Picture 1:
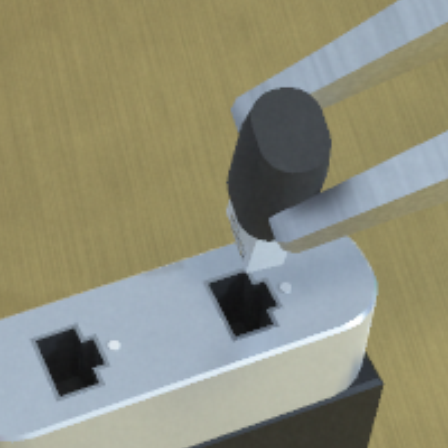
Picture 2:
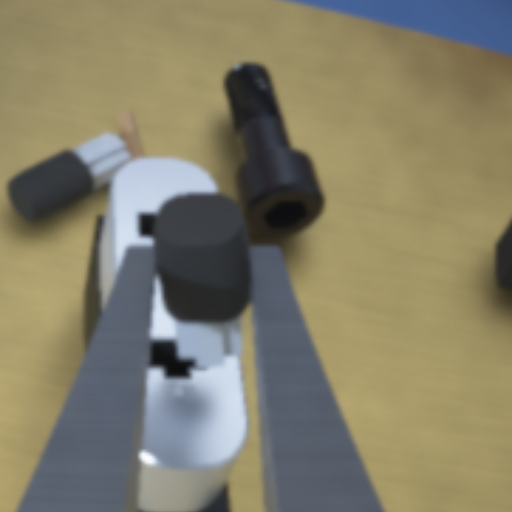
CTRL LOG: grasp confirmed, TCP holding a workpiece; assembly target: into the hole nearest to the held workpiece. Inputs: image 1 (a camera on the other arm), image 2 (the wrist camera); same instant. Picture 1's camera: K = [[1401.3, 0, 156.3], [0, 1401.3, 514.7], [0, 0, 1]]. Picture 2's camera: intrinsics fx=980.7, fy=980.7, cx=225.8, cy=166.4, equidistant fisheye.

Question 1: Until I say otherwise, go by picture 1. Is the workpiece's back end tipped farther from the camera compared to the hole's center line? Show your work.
If it were straight, the workpiece would be seen about 39° from end-on
It's seen about 26° from end-on
Its back end leans 39 - 26 = 13° closer to the camera, so its tip points farther from the camera
Answer: No

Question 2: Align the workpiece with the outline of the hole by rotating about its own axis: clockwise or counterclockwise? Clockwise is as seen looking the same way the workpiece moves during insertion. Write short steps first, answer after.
Across its tip, its midline runs from (229, 244) to (278, 232)
Matched to the hole, that would run from (230, 246) to (277, 230)
So it's rolled about 5° clockwise
Answer: Counterclockwise

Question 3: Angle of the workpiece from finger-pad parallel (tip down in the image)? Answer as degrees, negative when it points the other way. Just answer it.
-4

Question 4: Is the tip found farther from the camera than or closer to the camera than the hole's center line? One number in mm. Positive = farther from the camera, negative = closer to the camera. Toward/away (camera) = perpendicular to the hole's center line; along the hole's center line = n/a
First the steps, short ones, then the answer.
Picture 1: tip at (254, 238), hole at (240, 303)
Picture 2: tip at (210, 342), hole at (175, 353)
Let g be the gap along the axis, d the offset away from picture 1's camera, and s the offset to the right in picture 1
s ≈ 1.4 mm
In picture 1 it looks 11.0 mm out along the axis: 0.59 g + 0.81 d = 11.0
In picture 2 it looks 5.6 mm across the axis (right is positive): 0.99 d - 0.14 s = 5.6
Solving: g = 10.6 mm, d = 5.9 mm
Answer: 5.9

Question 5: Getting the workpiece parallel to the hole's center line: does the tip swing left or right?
Right

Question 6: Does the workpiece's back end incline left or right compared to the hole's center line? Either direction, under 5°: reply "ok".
Right

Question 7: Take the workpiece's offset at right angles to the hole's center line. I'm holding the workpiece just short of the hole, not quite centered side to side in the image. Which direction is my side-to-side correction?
Leftward.
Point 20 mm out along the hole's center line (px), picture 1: (246, 230)
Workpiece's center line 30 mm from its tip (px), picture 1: (283, 151)
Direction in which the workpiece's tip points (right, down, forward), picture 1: [-0.08, 0.24, 0.97]
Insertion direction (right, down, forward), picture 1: [0.01, 0.46, 0.89]
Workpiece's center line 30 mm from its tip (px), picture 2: (201, 244)
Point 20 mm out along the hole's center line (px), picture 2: (194, 295)
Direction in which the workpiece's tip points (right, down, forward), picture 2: [0.04, 0.67, 0.74]
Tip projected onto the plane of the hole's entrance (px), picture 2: (200, 371)
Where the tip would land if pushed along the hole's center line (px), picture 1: (250, 277)

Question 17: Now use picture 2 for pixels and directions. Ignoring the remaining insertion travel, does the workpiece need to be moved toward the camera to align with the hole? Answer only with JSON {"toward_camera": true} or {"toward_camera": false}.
{"toward_camera": false}

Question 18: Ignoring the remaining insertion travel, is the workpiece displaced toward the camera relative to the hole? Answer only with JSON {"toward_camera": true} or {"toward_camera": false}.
{"toward_camera": true}
